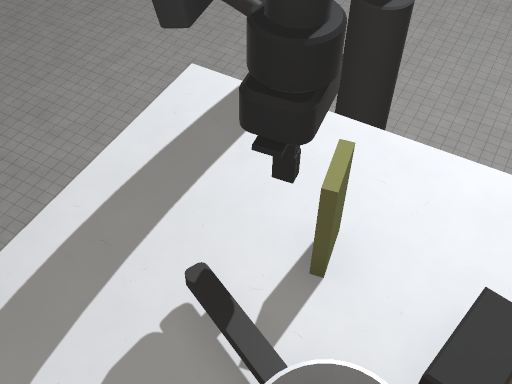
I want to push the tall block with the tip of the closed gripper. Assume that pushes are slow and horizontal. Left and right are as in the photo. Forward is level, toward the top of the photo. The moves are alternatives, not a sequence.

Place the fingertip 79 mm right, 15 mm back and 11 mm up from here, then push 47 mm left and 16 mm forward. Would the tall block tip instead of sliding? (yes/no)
yes

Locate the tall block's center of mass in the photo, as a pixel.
(331, 211)

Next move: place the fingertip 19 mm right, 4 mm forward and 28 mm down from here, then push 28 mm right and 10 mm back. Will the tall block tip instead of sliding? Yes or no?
Yes

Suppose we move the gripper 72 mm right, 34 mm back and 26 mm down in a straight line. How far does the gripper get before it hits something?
About 27 mm
